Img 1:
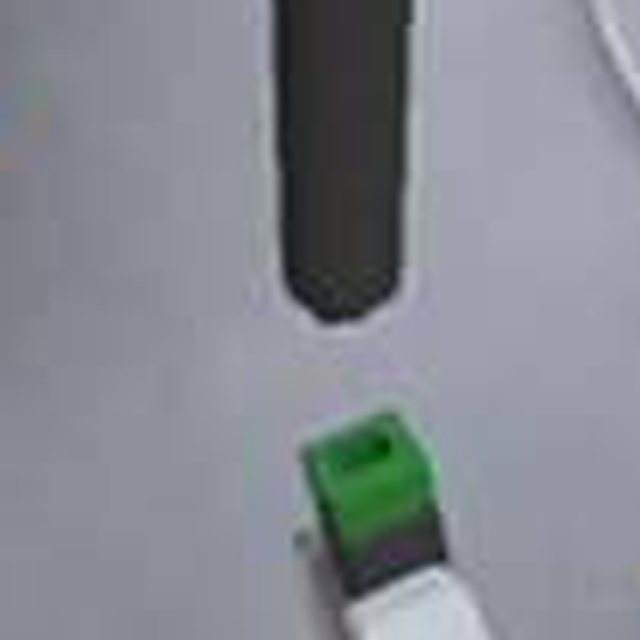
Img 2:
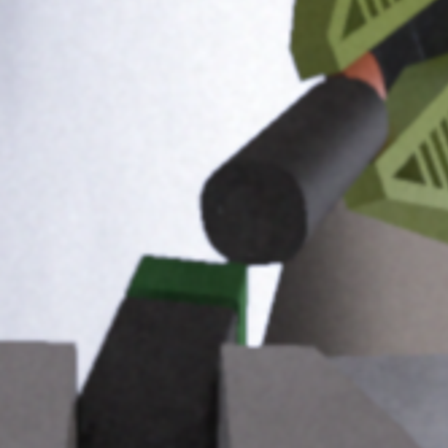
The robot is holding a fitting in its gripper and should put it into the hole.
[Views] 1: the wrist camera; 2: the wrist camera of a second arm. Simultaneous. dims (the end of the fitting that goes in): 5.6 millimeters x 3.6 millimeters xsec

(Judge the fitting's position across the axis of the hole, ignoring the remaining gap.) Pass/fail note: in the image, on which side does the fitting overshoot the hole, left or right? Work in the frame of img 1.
Right
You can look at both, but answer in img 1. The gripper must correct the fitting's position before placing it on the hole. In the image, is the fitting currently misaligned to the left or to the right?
To the right
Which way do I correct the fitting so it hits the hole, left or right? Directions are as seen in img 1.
left
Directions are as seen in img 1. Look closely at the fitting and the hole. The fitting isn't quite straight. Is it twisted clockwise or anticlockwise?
clockwise
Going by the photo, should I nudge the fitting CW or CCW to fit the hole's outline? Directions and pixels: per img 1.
Nudge it 11° CCW.
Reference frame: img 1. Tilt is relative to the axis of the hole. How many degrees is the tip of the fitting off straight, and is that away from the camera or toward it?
5°, away from the camera
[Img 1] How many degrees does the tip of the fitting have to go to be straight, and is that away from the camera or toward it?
5°, toward the camera
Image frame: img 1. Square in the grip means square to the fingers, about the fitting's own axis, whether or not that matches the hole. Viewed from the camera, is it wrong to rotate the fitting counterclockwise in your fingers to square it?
Yes
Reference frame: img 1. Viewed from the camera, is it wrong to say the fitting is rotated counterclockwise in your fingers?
No
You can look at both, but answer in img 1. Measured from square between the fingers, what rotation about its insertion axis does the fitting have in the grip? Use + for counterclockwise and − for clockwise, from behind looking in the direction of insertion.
14°
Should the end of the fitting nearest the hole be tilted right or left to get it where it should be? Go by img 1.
right
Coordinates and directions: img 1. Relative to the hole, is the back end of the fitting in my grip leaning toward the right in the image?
Yes
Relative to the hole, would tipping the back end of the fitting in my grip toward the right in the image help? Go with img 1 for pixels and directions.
No
